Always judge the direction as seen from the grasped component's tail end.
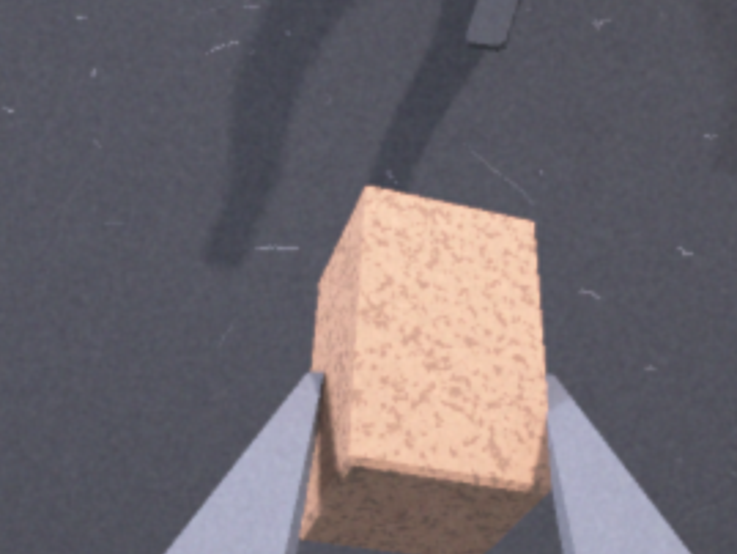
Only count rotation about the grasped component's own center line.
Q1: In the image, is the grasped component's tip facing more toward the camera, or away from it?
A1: away
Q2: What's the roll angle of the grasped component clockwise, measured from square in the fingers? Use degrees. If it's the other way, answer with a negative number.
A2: 18
